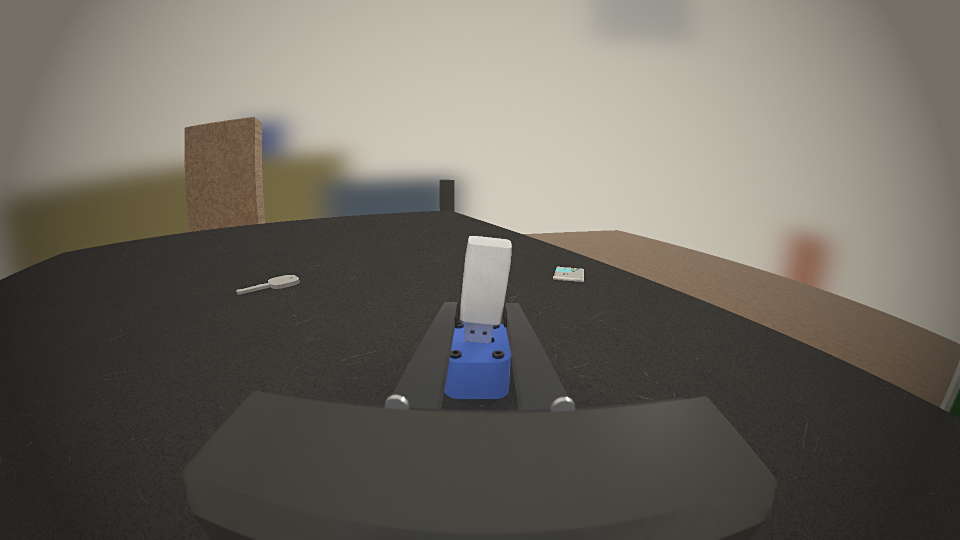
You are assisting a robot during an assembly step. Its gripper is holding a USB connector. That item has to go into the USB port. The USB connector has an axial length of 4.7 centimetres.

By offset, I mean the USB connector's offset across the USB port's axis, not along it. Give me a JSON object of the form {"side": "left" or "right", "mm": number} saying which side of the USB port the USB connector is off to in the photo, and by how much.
{"side": "left", "mm": 1.5}
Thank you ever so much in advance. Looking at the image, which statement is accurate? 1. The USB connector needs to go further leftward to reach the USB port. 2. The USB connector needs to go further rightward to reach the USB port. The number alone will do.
2
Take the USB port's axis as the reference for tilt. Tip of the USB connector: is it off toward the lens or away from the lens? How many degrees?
Away from the lens, 10°
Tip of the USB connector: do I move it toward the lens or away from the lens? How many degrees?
Toward the lens, 10°
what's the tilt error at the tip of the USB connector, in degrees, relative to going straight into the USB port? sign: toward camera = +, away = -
-10°
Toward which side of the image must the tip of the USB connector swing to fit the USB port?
Right
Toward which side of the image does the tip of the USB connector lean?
Left
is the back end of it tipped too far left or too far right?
right
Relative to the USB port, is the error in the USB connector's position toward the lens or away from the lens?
Toward the lens
